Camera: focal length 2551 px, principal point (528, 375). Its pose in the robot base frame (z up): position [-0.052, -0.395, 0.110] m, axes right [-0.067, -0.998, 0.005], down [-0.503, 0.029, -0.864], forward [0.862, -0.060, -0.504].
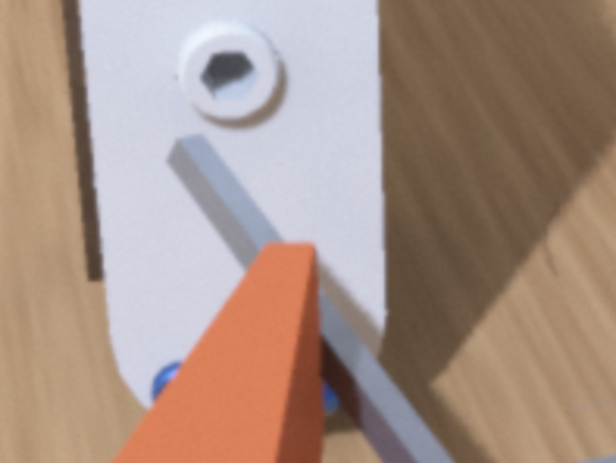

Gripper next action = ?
Swing the grasped hex key's tail end 13 degrees to the left, pivoting on its tip. Move the grasped hex key 3.8 mm to the right. Then push it straight in.
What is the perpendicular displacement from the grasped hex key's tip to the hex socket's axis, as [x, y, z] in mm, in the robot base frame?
[0.5, -3.8, 0.1]
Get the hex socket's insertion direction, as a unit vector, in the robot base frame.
[0.99, 0.12, 0.00]
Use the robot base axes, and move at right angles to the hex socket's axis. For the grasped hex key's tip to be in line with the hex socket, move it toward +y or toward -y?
-y
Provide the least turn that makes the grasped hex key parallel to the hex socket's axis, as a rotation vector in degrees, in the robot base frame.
[0, 0, -13]
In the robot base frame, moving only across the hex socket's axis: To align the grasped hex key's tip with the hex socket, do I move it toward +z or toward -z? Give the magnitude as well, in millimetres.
0.1 mm +z
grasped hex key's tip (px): (190, 155)
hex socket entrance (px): (229, 76)
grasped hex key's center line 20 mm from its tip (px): (284, 281)
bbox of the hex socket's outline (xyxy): [201, 51, 257, 100]
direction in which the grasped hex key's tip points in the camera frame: [-0.40, -0.47, 0.79]
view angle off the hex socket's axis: 24 degrees
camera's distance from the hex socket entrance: 19.0 cm
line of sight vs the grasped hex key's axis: 29 degrees
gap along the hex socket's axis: 12.8 mm
